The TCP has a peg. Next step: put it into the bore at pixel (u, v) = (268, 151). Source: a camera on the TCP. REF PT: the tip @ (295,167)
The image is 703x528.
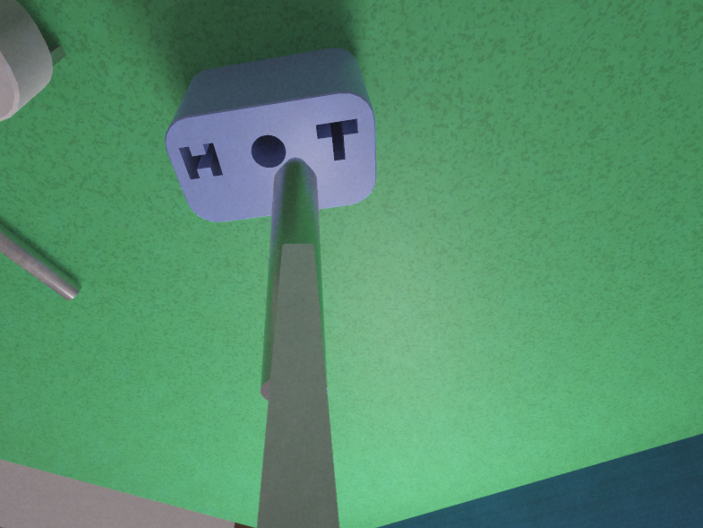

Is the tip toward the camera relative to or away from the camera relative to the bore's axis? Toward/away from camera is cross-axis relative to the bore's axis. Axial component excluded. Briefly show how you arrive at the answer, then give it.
Tip at (295,167), bore at (268,151)
Gap along the axis ≈ 30.9 mm
Pushed straight in, it lands at (295,124)
Its miss has a component of 29.7 px toward the camera
Scale that way ≈ 2.63 px/mm
Offset = 29.7 / 2.63 = 11.3 mm
So: toward
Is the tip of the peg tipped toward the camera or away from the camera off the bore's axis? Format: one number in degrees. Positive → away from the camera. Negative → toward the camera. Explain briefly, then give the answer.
If it were straight, the peg would be seen about 29° from end-on
It's seen about 33° from end-on
Its rear end leans 33 - 29 = 4° away from the camera, so its tip points toward the camera
So: -4
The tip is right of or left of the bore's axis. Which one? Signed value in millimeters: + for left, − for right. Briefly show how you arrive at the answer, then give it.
Tip at (295,167), bore at (268,151)
Gap along the axis ≈ 30.9 mm
Pushed straight in, it lands at (295,124)
Its miss has a component of 25.6 px right
Scale that way ≈ 2.73 px/mm
Offset = 25.6 / 2.73 = 9.4 mm
So: -9.4
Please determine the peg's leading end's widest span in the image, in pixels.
22
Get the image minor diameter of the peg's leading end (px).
19
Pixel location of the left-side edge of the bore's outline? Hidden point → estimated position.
(251,150)
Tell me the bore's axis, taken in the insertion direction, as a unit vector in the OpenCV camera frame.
[0.00, -0.71, 0.70]
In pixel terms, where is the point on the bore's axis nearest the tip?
(264,197)
